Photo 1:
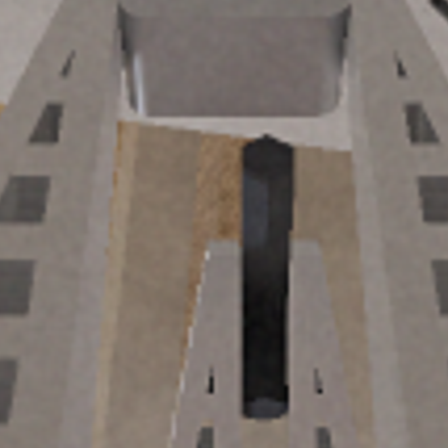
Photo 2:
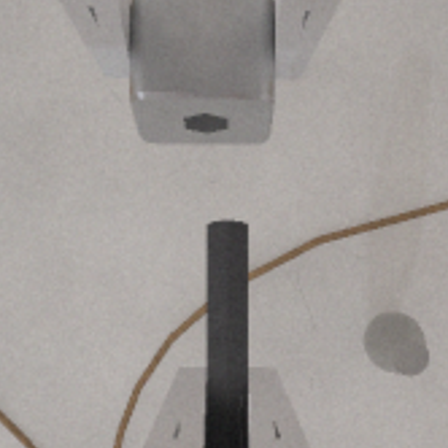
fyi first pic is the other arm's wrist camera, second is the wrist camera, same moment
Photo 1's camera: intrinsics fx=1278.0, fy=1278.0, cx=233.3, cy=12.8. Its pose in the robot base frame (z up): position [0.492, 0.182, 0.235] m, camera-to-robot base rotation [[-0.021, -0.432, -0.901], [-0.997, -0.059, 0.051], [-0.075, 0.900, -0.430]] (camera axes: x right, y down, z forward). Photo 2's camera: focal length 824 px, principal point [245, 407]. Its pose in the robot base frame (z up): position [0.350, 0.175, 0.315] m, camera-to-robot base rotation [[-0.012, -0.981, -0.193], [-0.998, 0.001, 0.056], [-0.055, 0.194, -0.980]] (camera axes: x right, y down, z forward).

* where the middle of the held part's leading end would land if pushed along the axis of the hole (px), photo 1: [271, 65]
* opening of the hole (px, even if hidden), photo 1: [237, 48]
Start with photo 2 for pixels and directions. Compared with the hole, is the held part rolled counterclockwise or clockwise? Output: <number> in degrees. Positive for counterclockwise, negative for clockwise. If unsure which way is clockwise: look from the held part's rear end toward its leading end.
0
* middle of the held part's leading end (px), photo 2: [227, 225]
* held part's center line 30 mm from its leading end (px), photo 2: [227, 422]
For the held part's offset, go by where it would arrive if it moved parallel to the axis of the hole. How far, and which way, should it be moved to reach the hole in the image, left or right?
3.5 mm left
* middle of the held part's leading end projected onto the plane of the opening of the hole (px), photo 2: [228, 117]
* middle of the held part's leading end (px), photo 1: [267, 157]
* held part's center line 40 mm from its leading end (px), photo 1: [262, 322]
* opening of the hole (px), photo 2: [206, 123]
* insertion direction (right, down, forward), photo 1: [0.00, -0.66, -0.76]
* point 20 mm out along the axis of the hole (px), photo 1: [237, 157]
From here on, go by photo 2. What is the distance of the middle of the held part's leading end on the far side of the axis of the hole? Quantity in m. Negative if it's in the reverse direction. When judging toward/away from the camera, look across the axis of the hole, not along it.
-0.0023
